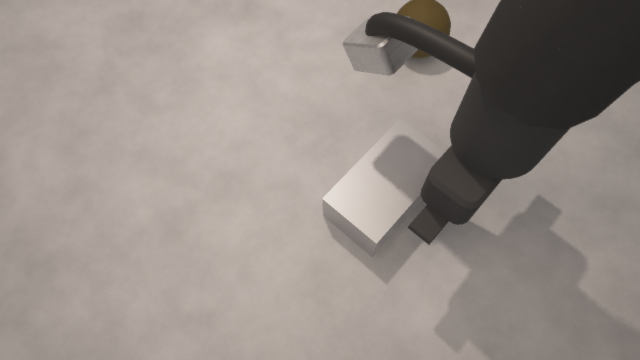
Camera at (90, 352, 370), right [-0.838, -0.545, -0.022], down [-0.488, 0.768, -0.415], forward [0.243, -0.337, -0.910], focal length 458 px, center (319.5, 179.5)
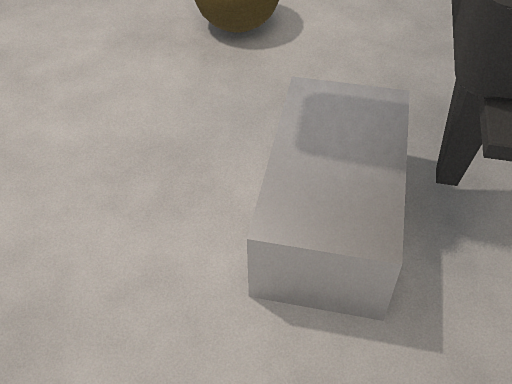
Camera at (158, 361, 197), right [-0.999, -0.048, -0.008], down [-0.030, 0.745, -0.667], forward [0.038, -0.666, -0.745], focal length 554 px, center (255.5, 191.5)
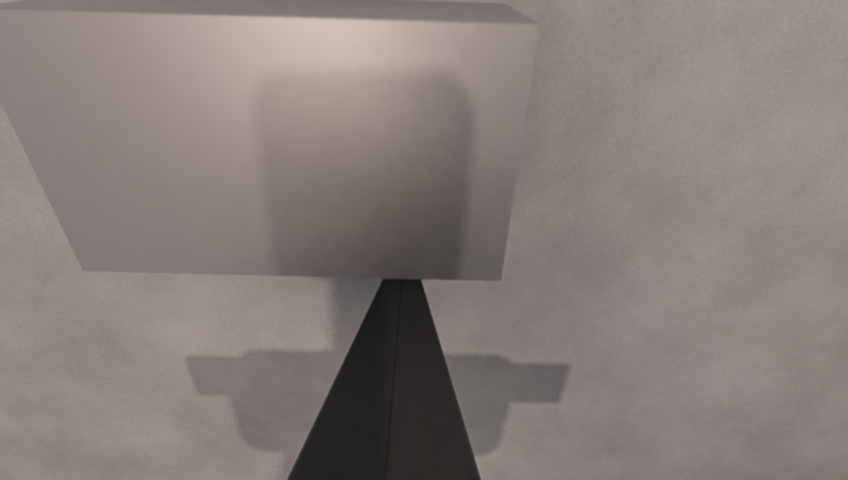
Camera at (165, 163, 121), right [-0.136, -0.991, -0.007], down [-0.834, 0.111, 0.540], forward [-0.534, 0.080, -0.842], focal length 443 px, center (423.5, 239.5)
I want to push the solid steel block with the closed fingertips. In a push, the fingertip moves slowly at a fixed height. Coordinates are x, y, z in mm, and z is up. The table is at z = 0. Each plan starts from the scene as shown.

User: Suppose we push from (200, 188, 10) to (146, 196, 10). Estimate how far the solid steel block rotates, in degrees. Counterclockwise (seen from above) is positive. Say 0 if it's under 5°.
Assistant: 0

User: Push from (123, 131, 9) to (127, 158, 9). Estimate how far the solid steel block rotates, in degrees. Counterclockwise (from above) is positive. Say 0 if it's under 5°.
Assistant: 0

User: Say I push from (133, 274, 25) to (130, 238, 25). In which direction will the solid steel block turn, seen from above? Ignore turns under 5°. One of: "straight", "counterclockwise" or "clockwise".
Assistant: straight

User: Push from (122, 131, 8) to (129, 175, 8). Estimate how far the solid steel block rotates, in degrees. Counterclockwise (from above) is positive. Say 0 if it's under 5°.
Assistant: 0

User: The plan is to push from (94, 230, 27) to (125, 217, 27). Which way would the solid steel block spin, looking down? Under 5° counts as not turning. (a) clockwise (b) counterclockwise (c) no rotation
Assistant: a

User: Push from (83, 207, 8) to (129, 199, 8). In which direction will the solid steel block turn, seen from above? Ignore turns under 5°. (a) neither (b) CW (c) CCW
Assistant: a

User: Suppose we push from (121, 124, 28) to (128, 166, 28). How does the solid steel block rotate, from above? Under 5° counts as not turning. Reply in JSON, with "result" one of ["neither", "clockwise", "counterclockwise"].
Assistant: {"result": "neither"}

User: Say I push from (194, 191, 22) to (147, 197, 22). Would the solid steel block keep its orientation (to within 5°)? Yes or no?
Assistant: Yes

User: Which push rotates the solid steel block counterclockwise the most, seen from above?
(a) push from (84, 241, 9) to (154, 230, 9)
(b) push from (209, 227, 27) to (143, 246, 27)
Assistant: (b)
